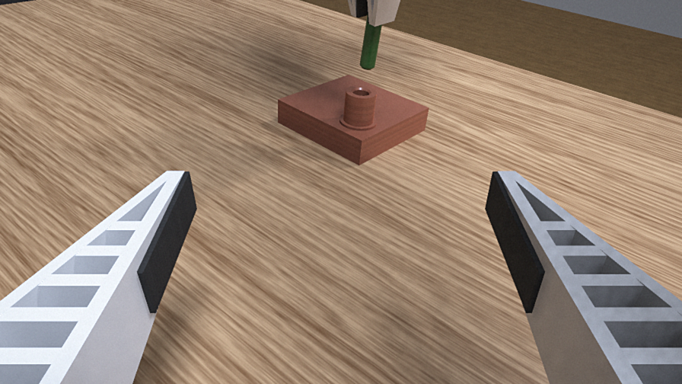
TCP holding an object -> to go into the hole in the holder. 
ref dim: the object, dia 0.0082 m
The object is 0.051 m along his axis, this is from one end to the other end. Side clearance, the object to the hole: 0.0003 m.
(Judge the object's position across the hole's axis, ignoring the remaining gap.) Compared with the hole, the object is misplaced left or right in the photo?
Right

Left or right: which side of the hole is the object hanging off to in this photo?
right

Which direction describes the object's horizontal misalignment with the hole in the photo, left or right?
Right

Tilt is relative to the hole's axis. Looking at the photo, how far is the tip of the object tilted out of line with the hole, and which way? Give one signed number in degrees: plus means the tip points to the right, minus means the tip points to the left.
-3°

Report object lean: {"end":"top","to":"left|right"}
{"end":"top","to":"right"}

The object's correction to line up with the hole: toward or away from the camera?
Toward

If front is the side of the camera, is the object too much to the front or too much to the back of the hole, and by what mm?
Too much to the back, 6.3 mm.
